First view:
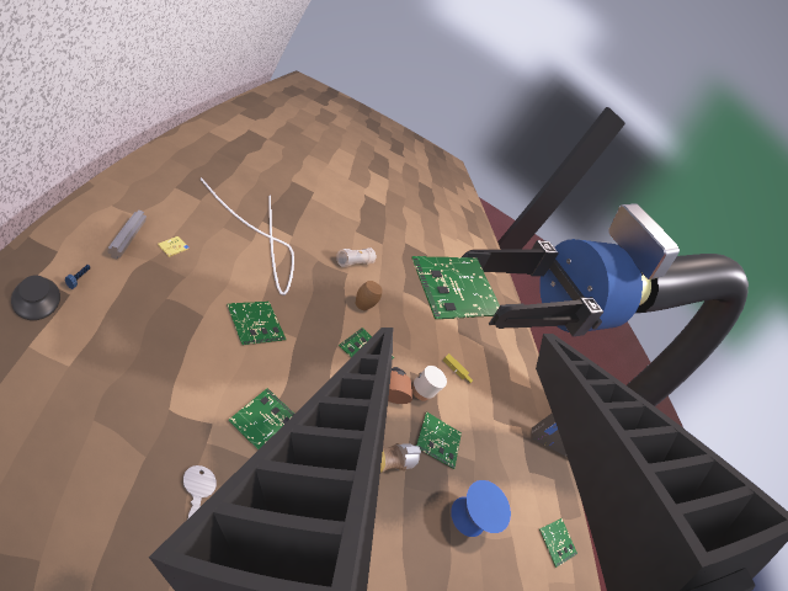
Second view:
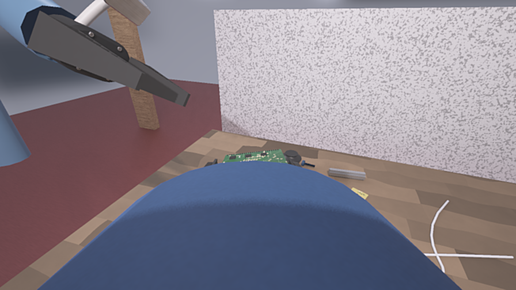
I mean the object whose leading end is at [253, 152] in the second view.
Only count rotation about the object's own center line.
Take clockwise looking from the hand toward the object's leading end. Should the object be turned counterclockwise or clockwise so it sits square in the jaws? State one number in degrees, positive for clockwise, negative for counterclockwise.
7
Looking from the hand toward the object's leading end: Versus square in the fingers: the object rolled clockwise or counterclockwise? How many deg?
7 degrees counterclockwise
